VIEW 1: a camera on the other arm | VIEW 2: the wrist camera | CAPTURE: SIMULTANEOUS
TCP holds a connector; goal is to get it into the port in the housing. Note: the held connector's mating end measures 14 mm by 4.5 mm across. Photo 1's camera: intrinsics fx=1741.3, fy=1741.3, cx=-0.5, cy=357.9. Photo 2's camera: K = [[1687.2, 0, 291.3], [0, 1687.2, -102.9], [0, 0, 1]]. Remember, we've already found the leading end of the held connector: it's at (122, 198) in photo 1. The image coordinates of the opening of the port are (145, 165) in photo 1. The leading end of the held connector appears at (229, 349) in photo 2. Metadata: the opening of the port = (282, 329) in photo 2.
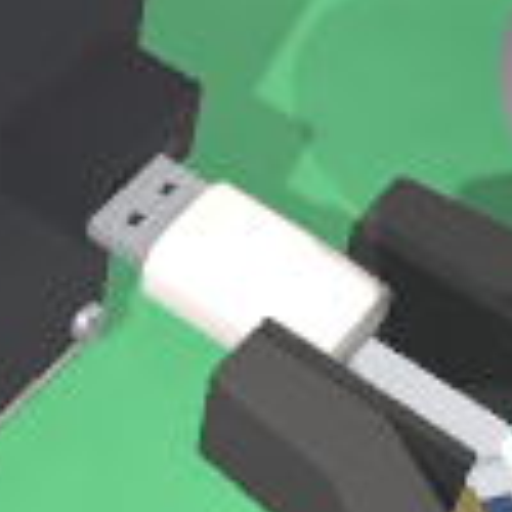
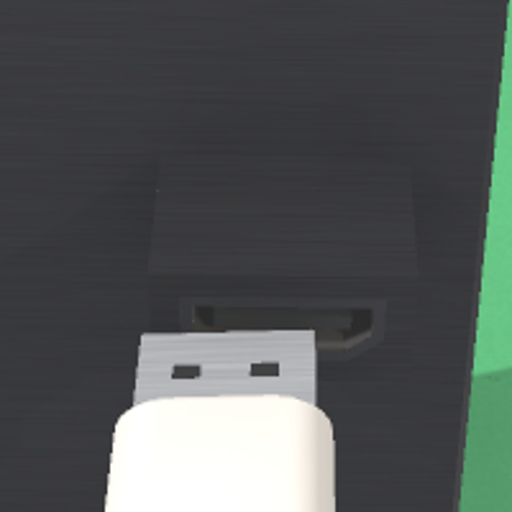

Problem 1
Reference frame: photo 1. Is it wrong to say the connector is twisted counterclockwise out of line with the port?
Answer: No

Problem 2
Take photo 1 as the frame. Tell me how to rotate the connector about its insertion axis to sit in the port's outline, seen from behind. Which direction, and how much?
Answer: Clockwise, 4 degrees
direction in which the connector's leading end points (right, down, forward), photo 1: [-0.76, -0.54, 0.37]
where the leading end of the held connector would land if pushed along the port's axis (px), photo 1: (121, 197)
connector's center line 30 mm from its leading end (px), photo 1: (326, 328)
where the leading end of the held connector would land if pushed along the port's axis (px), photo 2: (229, 347)
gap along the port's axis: 0 mm
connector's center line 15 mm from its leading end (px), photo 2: (221, 503)
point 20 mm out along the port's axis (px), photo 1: (279, 249)
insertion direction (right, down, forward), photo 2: [0.01, -0.54, 0.84]

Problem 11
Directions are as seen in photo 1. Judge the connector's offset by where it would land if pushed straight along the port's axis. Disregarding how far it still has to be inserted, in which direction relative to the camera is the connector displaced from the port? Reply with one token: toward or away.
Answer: toward

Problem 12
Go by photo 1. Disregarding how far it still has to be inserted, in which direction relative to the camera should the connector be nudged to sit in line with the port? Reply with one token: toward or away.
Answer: away
